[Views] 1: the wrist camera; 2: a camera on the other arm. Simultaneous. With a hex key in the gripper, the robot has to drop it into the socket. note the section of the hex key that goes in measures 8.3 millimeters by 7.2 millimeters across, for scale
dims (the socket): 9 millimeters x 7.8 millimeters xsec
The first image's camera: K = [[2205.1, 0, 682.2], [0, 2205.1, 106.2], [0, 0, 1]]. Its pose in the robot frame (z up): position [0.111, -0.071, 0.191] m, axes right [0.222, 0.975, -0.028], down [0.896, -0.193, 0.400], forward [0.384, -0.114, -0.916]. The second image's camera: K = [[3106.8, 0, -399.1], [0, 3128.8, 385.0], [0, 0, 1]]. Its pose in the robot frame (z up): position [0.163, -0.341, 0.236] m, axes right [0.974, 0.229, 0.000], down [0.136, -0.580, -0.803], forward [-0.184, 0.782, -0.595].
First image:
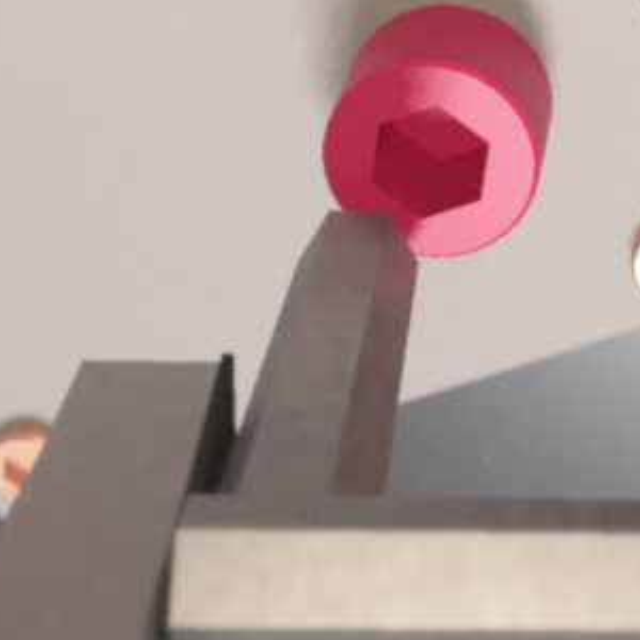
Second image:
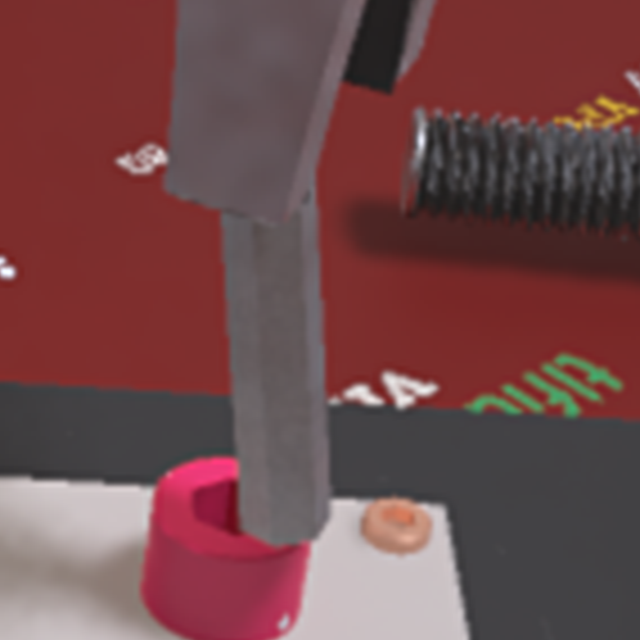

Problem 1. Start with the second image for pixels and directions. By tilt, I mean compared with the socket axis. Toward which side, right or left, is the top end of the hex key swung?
left
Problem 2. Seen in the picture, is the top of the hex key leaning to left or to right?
left
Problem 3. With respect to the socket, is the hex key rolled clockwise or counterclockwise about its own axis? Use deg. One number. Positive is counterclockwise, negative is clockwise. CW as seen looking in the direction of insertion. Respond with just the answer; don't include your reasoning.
-22.9
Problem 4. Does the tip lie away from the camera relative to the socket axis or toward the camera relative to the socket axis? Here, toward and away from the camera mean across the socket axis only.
toward
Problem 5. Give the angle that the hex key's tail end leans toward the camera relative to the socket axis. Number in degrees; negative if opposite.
-8.3
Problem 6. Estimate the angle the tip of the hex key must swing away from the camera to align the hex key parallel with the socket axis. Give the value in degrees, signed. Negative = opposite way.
+8.3
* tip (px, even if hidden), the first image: [359, 259]
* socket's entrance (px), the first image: [430, 162]
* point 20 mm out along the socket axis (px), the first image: [387, 301]
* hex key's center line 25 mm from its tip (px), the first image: [331, 373]
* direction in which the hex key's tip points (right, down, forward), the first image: [-0.08, -0.20, 0.98]
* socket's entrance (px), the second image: [233, 506]
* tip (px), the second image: [286, 527]
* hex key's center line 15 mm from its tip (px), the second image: [278, 380]
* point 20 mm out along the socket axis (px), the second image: [260, 331]
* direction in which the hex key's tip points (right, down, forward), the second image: [0.14, 0.89, 0.43]
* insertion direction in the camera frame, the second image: [0.00, 0.80, 0.60]
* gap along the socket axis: 0.0031 m
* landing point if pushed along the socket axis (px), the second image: [282, 554]
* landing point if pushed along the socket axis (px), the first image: [366, 239]
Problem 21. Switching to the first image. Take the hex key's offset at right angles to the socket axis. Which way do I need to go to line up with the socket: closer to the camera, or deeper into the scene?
Closer to the camera.
